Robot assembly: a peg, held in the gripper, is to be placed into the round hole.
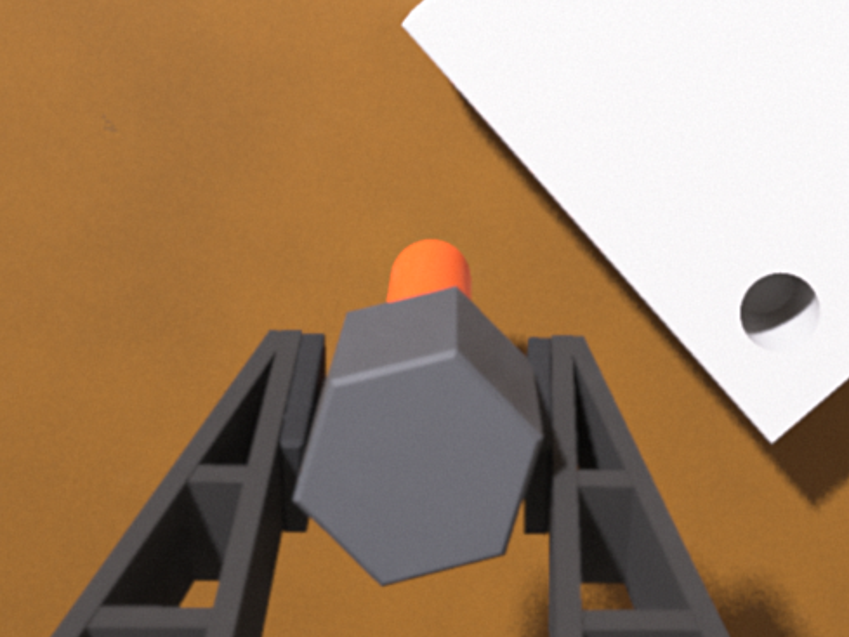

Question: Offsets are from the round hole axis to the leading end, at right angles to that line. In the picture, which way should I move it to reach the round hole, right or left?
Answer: right
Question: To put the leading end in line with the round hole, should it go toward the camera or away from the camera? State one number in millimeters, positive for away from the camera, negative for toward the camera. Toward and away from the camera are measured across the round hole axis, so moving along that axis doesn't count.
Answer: 13.4
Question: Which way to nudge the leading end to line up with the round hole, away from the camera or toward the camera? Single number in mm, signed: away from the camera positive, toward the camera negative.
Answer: 13.4
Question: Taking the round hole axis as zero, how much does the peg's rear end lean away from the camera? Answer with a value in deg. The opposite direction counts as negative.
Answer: 0
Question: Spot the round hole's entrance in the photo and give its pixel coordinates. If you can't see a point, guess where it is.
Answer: (780,312)
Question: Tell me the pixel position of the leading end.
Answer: (431,277)
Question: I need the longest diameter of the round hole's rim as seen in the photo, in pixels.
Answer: 82 px
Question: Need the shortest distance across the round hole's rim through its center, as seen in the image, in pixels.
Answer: 79 px
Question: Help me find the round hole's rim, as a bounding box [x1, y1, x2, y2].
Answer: [739, 272, 820, 351]
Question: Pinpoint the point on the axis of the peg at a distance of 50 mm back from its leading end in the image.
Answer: (421,426)
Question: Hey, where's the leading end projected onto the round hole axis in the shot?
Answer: (783,317)
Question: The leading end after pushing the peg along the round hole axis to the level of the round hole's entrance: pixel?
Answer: (432,272)
